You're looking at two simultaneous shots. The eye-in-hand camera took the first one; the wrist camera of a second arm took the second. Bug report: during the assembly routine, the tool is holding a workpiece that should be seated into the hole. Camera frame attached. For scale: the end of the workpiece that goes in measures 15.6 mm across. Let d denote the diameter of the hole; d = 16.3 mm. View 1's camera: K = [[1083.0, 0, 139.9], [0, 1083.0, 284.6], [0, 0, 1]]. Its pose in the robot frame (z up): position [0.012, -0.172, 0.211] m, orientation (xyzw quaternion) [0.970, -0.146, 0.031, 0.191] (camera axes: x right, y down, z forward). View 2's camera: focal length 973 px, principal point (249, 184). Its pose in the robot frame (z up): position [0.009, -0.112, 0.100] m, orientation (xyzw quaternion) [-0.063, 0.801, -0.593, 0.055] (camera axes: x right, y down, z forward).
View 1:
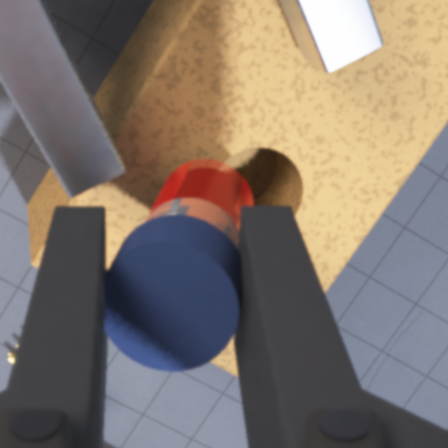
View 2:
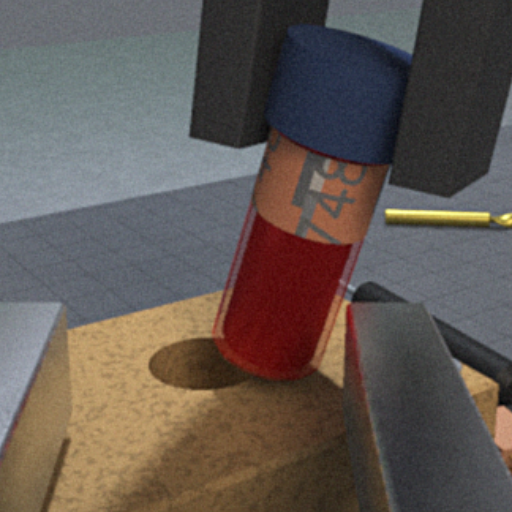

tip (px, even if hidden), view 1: (207, 202)
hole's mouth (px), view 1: (256, 193)
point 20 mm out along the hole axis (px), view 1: (284, 230)
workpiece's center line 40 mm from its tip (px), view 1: (171, 297)
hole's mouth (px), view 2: (205, 362)
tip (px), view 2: (265, 350)
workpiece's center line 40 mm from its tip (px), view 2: (352, 78)
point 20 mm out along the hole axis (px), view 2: (201, 229)
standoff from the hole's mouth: 4 mm
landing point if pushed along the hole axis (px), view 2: (265, 374)
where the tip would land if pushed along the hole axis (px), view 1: (203, 195)
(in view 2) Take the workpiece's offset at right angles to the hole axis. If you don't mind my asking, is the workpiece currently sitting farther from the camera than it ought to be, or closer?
closer
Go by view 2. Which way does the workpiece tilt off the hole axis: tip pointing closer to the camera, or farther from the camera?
farther
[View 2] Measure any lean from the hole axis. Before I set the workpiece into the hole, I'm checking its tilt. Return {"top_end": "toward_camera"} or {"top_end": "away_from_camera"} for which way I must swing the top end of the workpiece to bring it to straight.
{"top_end": "away_from_camera"}
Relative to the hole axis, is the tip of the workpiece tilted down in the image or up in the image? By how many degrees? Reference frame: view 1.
up, 2 degrees
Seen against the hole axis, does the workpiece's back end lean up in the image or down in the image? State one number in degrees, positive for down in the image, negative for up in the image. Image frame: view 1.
+2
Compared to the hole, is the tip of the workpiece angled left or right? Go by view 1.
Right.
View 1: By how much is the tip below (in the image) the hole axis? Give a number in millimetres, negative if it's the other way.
0
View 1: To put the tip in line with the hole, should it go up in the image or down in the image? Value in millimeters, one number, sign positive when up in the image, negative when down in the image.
0
